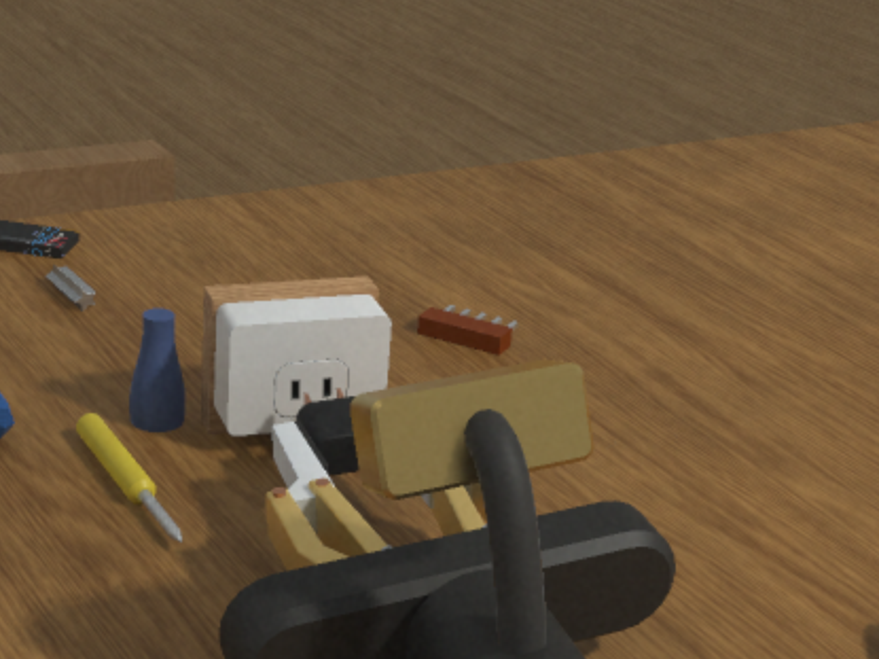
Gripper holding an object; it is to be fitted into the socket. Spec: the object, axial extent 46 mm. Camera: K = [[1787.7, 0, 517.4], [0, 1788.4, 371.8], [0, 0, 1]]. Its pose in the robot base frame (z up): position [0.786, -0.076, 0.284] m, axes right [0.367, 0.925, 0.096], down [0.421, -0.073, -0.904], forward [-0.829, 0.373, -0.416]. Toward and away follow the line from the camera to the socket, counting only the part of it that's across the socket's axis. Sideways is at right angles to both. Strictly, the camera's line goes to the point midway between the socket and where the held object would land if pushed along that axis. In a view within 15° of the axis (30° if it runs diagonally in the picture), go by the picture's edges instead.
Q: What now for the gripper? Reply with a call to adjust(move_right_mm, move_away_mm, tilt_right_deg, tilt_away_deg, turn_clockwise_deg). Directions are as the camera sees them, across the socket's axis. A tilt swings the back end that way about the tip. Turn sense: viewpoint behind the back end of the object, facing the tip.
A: adjust(-1.5, 0.9, 4, 2, 6)
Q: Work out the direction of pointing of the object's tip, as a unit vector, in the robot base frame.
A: [-1.00, 0.06, 0.00]
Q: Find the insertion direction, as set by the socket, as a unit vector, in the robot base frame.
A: [-1.00, -0.01, 0.00]
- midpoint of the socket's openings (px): (311, 388)
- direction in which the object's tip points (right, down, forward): [-0.31, -0.43, 0.85]
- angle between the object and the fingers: 5 degrees
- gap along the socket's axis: 11 mm
